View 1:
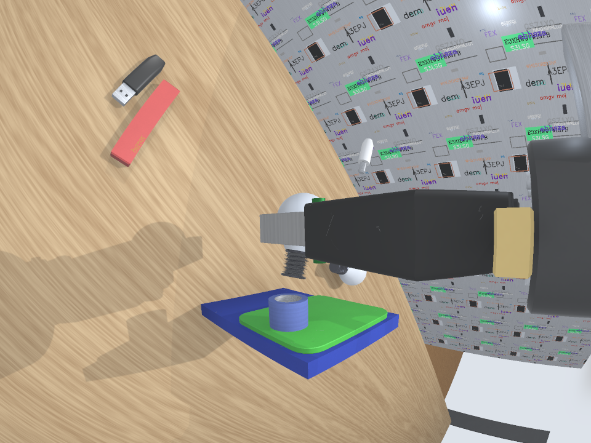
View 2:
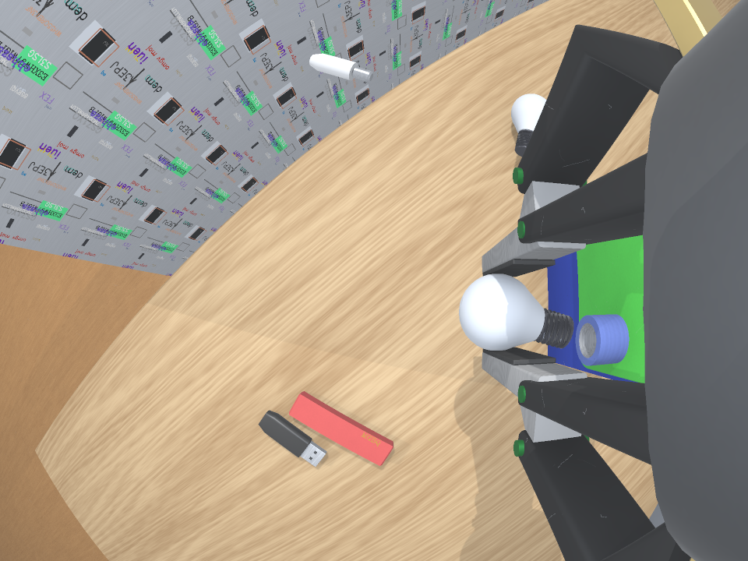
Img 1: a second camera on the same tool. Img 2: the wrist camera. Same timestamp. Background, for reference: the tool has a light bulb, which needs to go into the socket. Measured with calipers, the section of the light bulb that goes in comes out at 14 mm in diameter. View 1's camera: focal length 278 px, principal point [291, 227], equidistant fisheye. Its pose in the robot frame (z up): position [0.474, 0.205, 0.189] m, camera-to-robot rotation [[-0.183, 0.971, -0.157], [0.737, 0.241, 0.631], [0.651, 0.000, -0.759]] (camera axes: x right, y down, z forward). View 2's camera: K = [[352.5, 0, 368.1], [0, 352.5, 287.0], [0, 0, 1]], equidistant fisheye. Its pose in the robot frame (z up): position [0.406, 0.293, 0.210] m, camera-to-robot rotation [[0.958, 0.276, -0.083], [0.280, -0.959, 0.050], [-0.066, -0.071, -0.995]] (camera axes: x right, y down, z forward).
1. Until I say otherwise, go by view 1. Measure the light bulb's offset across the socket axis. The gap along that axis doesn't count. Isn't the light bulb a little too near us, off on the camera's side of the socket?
No
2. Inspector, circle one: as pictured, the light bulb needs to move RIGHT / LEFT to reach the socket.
Left
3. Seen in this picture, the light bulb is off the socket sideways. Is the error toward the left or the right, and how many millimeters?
Toward the right, 3.0 mm
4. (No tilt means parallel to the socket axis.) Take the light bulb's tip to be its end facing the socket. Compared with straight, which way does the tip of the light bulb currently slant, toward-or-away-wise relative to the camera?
Toward the camera
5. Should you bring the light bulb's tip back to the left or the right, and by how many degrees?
The right, 12.0°
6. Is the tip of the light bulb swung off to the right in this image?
No.
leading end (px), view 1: [293, 277]
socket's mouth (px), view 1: [288, 298]
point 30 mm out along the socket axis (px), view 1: [286, 242]
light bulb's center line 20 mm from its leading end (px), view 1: [299, 240]
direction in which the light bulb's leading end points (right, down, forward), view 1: [-0.18, 0.97, -0.16]
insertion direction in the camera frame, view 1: [0.03, 1.00, 0.02]
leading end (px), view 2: [565, 332]
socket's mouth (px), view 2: [587, 340]
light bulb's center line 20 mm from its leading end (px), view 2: [523, 320]
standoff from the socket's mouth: 1.10 cm
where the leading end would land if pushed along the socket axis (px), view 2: [587, 331]
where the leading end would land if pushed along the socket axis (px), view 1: [293, 297]
